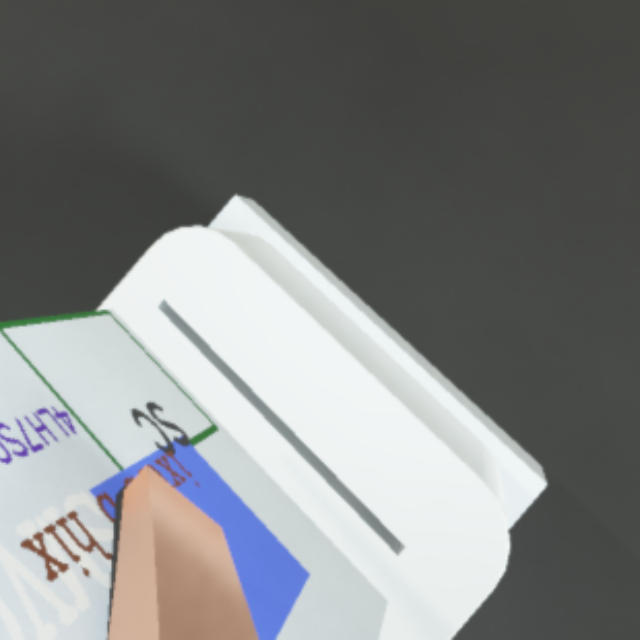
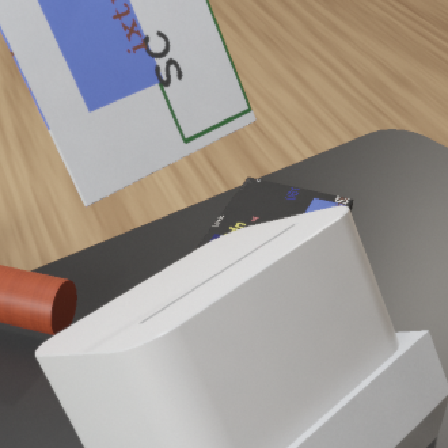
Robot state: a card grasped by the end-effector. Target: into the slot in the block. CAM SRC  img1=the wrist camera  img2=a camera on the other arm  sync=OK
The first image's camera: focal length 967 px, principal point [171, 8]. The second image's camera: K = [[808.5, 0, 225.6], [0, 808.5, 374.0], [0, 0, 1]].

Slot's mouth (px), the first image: [273, 419]
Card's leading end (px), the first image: [238, 446]
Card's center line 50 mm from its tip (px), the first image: [120, 536]
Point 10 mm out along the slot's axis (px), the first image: [261, 428]
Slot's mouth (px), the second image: [224, 269]
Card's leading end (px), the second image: [177, 160]
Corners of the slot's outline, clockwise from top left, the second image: [139, 323], [293, 224], [298, 223], [143, 322]
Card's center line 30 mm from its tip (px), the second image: [120, 28]
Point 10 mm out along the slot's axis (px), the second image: [207, 230]
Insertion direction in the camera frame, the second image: [0.39, 0.86, 0.31]
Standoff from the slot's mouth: 27.3 mm
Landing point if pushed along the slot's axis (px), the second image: [225, 269]
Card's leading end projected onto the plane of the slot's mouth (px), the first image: [274, 418]
